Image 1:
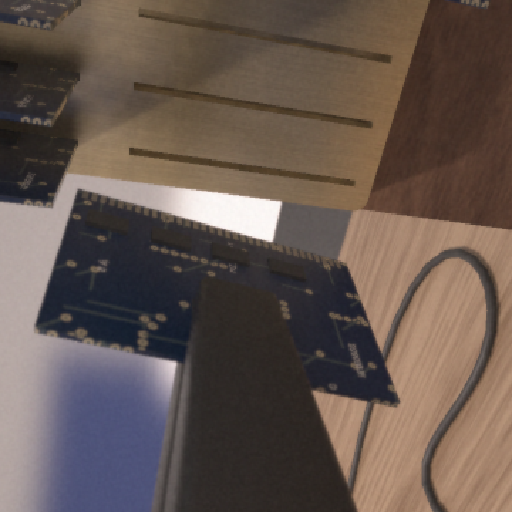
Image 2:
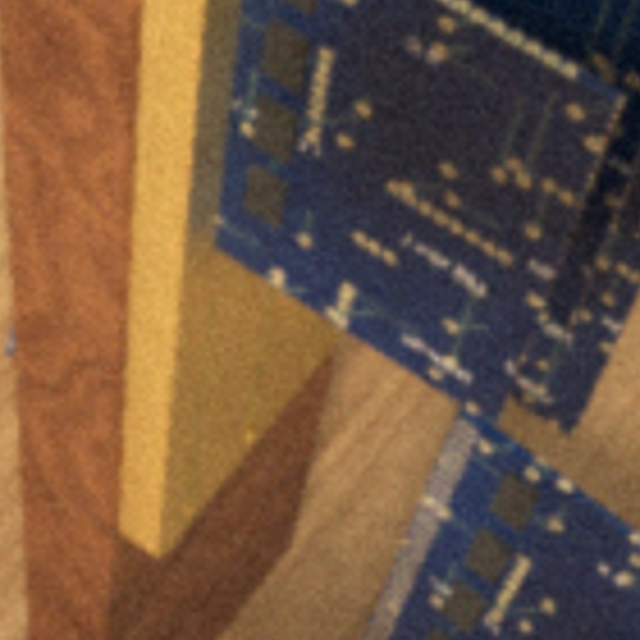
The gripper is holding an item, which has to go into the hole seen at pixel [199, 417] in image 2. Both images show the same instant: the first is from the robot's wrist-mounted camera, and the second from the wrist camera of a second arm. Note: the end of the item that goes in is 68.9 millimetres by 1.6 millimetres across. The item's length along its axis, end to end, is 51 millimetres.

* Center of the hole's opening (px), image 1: x=246, y=168
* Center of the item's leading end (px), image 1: x=219, y=230
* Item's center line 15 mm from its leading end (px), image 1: x=222, y=263
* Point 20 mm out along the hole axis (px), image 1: x=254, y=192
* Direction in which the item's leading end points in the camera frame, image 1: [-0.08, -0.64, 0.76]
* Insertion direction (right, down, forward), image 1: [-0.11, -0.57, 0.81]
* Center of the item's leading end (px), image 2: x=403, y=543
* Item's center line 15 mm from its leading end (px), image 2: x=483, y=605
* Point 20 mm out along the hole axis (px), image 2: x=304, y=486
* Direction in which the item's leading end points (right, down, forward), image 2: [-0.76, -0.61, 0.24]
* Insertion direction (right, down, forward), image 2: [-0.81, -0.55, 0.20]
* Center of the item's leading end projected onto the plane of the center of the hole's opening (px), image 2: x=188, y=401
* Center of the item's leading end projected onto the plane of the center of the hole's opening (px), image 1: x=210, y=175

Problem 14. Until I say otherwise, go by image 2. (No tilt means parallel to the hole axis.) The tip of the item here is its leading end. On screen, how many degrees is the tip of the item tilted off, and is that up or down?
4.1°, up

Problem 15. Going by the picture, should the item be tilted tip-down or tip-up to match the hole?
tip-down

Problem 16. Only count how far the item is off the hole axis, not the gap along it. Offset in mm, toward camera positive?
11 mm

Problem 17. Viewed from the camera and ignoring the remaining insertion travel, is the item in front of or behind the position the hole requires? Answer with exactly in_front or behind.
in_front

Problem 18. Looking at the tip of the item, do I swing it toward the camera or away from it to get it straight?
Toward

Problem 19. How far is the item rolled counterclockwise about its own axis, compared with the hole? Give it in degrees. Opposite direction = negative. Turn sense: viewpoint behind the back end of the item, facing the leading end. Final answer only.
-9.0

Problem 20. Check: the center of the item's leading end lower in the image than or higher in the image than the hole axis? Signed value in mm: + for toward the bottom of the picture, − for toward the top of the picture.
-1

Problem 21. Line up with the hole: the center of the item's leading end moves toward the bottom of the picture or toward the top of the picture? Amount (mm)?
1 mm down
